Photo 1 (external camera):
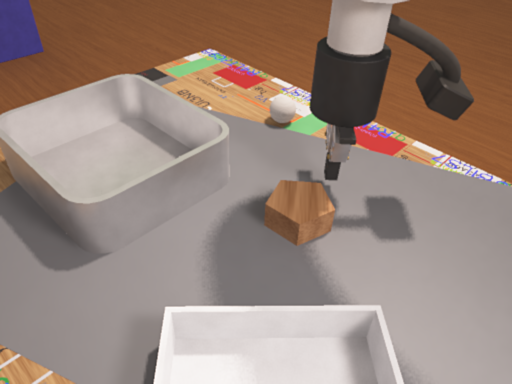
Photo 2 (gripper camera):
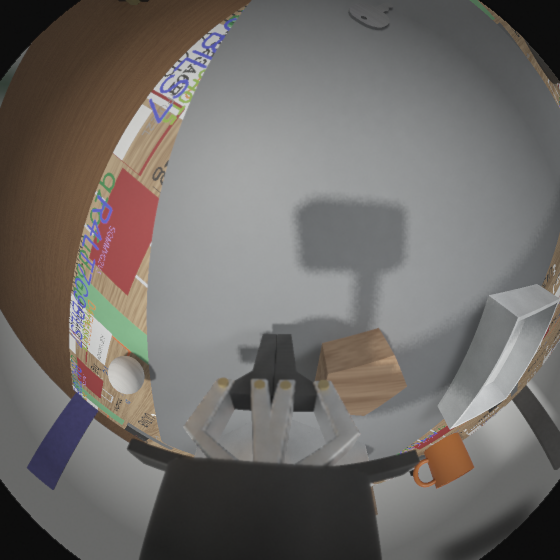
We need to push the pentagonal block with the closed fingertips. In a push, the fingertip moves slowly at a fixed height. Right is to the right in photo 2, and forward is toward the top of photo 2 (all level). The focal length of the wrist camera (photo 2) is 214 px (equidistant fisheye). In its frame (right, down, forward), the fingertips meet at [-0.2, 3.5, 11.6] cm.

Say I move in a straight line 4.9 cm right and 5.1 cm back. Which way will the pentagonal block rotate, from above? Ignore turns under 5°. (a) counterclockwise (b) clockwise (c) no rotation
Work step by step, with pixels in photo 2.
The push goes from [277, 342] to [345, 394].
In photo 2, it goes mostly right.
The center of mass is at [358, 376].
The push's line passes below the center of mass.
Pushing right, below the center of mass, turns it counterclockwise.
Answer: a

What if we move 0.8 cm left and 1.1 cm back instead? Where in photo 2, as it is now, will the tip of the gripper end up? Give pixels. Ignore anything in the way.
[263, 356]

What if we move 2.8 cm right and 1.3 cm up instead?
[331, 358]

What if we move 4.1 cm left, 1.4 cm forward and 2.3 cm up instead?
[188, 345]

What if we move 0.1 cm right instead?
[278, 342]

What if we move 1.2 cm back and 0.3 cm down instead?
[277, 354]
